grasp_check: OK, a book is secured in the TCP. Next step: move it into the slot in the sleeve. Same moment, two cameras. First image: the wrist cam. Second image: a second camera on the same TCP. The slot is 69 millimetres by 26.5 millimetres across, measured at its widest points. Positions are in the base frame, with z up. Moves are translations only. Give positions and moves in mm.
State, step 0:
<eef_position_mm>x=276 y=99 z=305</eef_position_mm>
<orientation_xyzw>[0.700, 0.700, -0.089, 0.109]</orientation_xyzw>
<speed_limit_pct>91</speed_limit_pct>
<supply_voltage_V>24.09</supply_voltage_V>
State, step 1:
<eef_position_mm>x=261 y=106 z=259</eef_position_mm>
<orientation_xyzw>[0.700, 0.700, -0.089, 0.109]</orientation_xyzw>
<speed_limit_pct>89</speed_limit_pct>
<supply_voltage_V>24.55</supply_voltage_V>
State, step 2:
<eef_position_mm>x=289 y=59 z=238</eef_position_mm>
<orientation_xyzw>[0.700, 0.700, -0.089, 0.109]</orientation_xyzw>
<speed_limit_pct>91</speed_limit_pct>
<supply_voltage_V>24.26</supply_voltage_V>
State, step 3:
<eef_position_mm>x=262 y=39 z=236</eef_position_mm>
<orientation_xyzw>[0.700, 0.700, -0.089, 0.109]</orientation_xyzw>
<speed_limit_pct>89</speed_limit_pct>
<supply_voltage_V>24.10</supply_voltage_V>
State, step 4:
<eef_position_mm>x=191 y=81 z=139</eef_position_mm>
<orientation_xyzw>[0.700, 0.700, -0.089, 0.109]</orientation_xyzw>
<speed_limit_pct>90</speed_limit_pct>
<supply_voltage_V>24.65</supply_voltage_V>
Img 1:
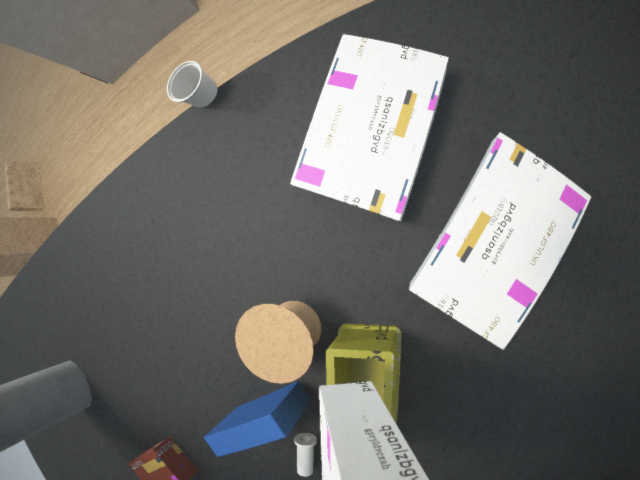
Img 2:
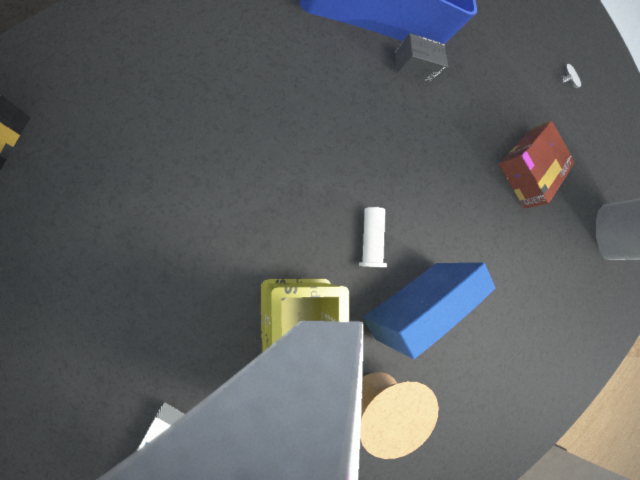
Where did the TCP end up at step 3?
x=262 y=39 z=236

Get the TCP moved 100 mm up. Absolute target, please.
x=191 y=81 z=239
